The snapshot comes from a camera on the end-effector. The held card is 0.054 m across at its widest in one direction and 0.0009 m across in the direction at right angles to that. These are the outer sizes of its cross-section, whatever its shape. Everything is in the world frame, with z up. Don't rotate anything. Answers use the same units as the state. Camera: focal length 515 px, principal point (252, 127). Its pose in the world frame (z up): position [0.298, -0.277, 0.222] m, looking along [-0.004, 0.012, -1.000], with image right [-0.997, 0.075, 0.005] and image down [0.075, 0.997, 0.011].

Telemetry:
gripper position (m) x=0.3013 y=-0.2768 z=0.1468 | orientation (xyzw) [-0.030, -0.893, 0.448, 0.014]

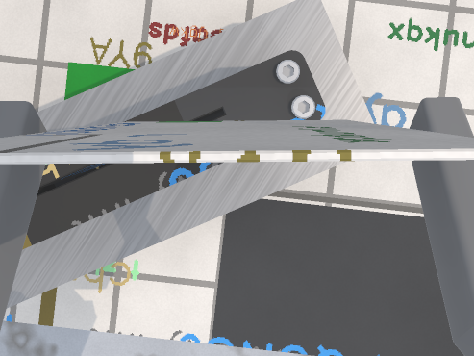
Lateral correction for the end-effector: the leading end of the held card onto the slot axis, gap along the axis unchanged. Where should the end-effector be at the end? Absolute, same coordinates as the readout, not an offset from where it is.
x=0.3307 y=-0.2711 z=0.1468
